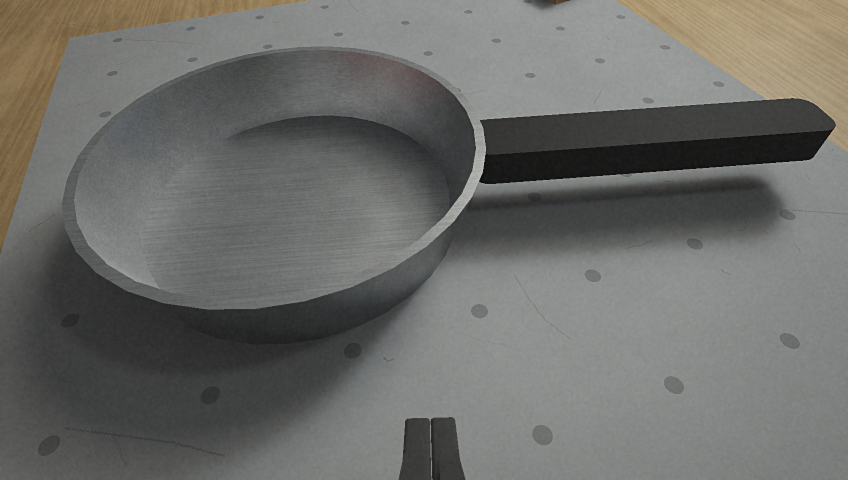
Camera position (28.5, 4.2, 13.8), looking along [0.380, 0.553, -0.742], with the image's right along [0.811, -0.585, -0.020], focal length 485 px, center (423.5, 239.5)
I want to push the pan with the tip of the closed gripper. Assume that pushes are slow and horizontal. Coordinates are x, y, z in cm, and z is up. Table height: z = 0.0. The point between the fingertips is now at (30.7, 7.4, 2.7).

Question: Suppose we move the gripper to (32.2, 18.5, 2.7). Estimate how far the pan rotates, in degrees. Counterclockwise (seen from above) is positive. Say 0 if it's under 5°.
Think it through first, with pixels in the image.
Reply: The push goes from (430, 443) to (281, 164).
In the image, it goes mostly up.
The center of mass is at (327, 185). Projected to the push's height, it's at (320, 151).
The push's line passes left of the center of mass.
Pushing up, left of the center of mass, turns it clockwise.
Answer: -20
